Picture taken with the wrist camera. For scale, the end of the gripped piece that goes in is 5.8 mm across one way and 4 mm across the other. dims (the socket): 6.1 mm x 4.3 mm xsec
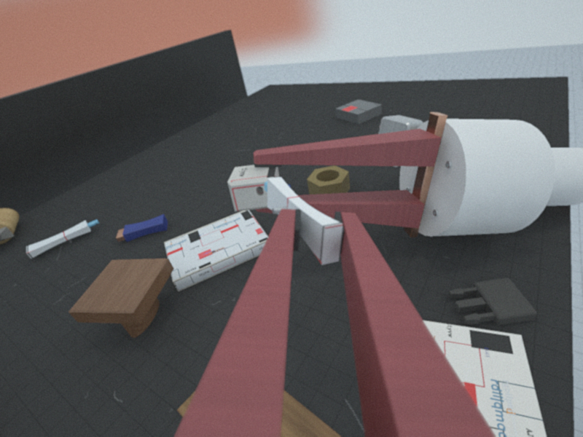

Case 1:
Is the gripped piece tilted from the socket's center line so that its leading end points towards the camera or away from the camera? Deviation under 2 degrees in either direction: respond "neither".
away
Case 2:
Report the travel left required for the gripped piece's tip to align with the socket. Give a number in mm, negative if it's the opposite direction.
+3.5
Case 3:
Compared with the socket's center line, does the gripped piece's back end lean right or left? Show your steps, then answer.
Leading end at (267, 186)
50 mm back along its center line: (307, 222)
If it were straight, that would be at (257, 232)
The difference has a component of 46.3 px right
At about 2.36 px/mm, that's 46.3 / 2.36 = 19.6 mm
Its back end leans asin(19.6 / 50) = 23° that way, so its leading end points left
=> right
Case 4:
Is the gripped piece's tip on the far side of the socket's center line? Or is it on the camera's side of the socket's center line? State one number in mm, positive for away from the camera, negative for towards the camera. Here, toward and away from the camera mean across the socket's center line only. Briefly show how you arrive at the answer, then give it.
Leading end at (267, 186), socket at (259, 191)
Gap along the axis ≈ 12.8 mm
Pushed straight in, it lands at (269, 177)
Its miss has a component of 15.2 px towards the camera
Scale that way ≈ 1.55 px/mm
Offset = 15.2 / 1.55 = 9.8 mm
=> -9.8
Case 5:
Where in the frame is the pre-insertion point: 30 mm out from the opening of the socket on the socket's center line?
(254, 214)
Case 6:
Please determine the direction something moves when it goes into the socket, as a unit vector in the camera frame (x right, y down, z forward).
[0.01, -0.48, 0.88]
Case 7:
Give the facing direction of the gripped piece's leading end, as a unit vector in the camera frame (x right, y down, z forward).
[-0.41, -0.40, 0.82]
